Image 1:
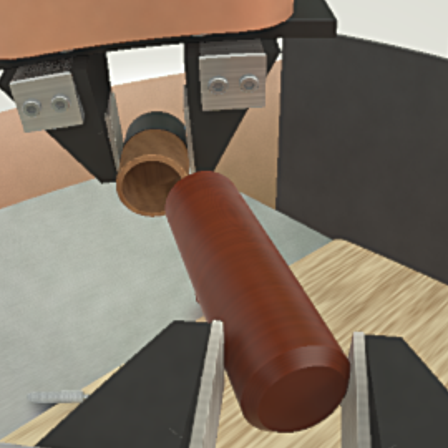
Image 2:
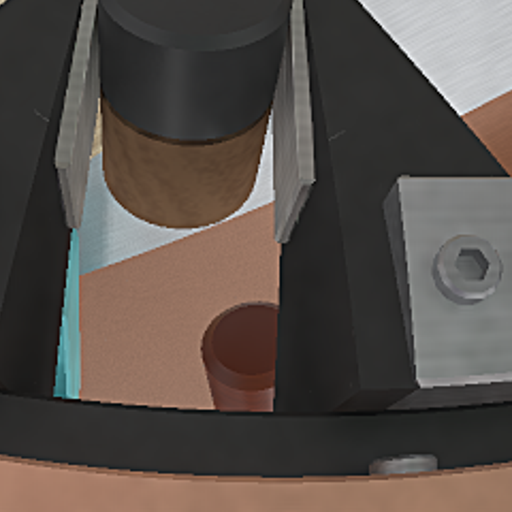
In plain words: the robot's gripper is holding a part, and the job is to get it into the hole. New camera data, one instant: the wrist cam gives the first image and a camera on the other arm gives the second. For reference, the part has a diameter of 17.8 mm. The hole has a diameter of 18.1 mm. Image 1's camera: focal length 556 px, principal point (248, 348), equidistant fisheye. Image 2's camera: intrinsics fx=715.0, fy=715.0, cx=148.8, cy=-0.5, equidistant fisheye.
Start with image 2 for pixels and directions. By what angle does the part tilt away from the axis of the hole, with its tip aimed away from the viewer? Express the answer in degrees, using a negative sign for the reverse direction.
4
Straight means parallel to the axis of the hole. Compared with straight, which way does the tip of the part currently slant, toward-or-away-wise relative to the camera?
Away from the camera
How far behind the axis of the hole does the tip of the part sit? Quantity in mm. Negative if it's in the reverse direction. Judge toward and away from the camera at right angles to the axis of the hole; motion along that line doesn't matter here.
-10
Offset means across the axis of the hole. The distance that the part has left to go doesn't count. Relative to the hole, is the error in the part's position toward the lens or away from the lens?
Toward the lens
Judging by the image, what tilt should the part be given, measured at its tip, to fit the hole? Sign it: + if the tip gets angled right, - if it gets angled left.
12°
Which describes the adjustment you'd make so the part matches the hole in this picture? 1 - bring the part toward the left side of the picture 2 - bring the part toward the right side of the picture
1
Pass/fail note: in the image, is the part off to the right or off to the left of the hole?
Off to the right
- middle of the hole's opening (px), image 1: (152, 187)
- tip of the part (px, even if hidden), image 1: (200, 202)
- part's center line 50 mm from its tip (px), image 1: (267, 331)
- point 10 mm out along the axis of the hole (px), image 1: (150, 205)
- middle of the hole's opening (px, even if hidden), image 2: (179, 166)
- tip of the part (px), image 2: (253, 338)
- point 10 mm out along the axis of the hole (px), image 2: (176, 207)
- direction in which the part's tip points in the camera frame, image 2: [-0.17, -0.84, -0.52]
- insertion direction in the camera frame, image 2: [0.03, -0.78, -0.62]
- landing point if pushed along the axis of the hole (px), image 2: (285, 245)
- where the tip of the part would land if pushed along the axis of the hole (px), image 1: (198, 146)
